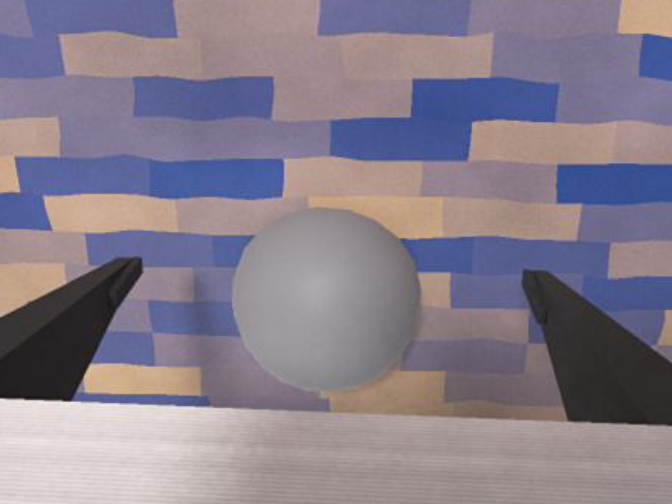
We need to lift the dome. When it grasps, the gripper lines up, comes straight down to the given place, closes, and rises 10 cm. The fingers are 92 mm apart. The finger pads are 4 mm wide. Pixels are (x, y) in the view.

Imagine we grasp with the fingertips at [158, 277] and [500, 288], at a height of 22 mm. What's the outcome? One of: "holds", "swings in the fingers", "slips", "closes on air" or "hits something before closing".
slips
